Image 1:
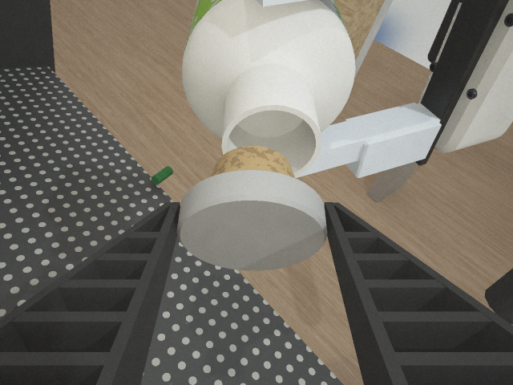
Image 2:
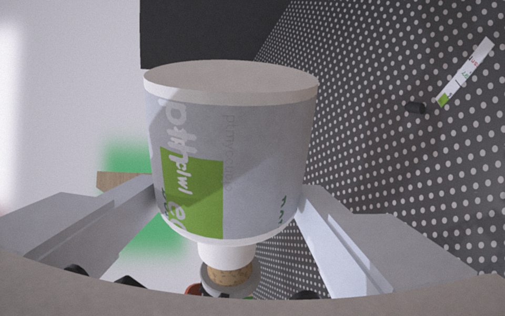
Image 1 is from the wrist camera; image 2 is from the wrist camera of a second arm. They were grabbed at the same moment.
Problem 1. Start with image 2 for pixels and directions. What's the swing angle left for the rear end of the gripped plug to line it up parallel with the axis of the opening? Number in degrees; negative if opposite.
6

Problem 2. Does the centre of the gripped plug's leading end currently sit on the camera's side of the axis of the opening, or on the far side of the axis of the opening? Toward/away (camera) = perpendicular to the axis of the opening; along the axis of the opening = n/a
Far side

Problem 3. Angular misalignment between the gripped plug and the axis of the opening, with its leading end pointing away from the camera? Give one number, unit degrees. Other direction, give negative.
-1

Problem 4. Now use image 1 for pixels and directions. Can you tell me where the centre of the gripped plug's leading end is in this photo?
(253, 172)

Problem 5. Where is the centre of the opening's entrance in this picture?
(271, 147)

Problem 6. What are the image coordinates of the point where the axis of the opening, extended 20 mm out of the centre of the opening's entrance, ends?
(273, 192)

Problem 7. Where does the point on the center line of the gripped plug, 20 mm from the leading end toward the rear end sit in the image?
(252, 228)

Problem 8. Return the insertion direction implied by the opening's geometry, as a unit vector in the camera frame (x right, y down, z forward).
[0.00, -0.75, 0.66]

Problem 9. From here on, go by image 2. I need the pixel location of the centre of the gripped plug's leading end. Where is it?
(227, 253)

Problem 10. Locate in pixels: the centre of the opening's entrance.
(226, 248)

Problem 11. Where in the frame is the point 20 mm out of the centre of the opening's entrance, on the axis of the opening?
(226, 269)

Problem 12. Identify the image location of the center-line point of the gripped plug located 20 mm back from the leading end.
(230, 273)

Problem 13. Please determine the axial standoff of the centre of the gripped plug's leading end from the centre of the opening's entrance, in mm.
12 mm

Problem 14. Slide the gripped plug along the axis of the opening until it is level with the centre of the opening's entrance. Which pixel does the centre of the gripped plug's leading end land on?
(228, 241)

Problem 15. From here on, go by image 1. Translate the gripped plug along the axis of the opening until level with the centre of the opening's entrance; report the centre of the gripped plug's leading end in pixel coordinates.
(253, 148)

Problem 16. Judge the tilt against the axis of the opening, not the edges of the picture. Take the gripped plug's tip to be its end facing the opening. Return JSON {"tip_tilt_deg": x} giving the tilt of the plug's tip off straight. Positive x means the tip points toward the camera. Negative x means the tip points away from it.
{"tip_tilt_deg": 6}

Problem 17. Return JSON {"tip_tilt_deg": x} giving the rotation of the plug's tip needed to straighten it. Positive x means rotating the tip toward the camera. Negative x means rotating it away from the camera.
{"tip_tilt_deg": -6}
